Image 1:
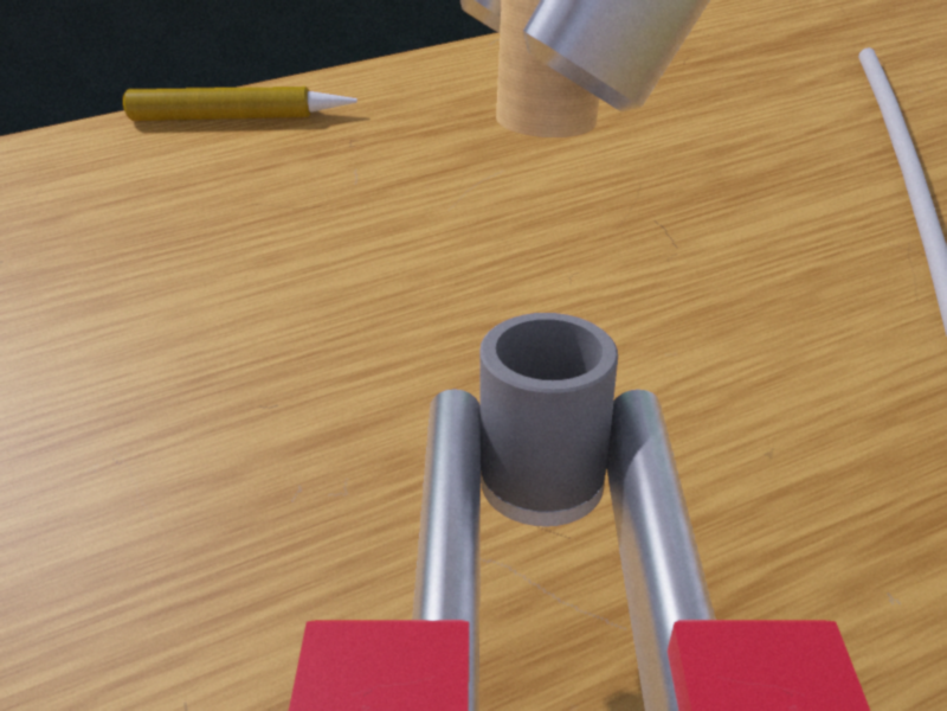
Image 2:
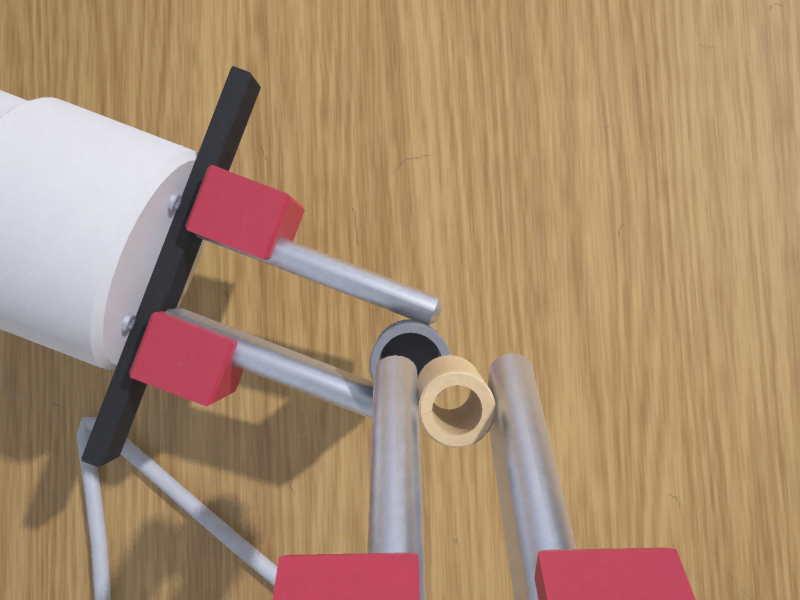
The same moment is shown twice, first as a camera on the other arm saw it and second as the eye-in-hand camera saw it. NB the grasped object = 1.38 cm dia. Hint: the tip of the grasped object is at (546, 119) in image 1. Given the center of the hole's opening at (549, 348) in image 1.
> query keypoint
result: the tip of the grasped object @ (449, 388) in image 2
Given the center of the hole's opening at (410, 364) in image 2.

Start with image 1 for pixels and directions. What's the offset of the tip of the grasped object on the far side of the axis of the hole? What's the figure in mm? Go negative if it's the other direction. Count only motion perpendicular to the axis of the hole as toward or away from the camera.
7.6

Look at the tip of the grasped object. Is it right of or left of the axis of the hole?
Left
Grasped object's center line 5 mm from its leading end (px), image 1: (549, 83)
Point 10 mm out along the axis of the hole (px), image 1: (551, 291)
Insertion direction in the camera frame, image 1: [0.00, 0.82, 0.57]
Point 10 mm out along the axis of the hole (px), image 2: (411, 368)
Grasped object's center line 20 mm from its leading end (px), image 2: (456, 407)
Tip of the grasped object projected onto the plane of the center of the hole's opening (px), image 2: (440, 370)
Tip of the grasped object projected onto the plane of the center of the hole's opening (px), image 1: (538, 320)

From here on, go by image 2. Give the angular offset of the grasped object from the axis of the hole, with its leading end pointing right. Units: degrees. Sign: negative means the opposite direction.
0
